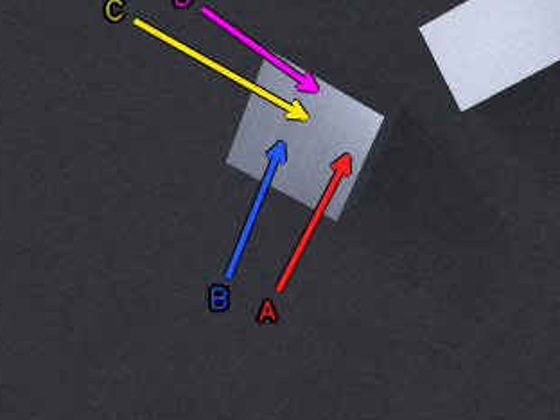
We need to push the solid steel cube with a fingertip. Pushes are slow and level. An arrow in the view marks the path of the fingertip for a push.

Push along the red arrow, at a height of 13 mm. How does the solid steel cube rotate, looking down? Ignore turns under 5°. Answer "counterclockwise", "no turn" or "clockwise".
counterclockwise
